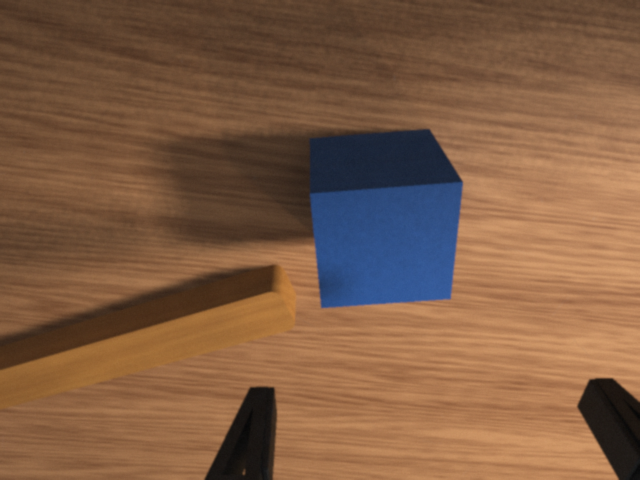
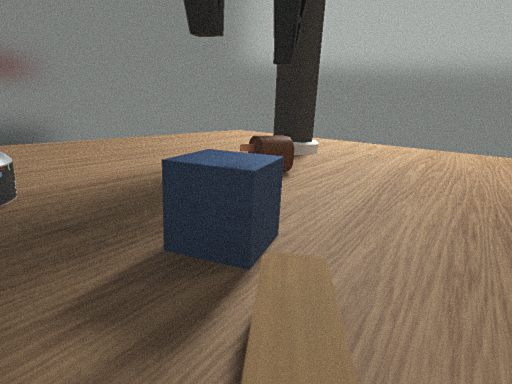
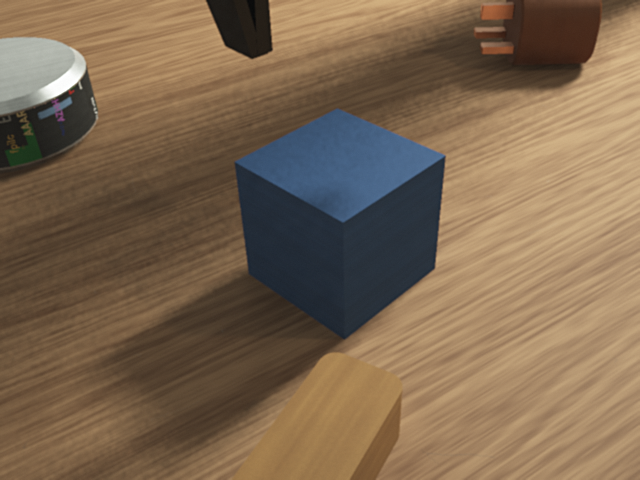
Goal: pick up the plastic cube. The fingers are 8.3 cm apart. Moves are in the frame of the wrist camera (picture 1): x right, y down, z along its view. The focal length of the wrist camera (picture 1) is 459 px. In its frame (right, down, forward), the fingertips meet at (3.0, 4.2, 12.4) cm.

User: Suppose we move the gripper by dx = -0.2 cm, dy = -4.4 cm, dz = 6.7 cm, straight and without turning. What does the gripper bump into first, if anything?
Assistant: Nothing

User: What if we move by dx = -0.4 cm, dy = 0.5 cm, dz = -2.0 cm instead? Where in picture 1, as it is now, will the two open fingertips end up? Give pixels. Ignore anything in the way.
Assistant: (250, 451) and (616, 441)
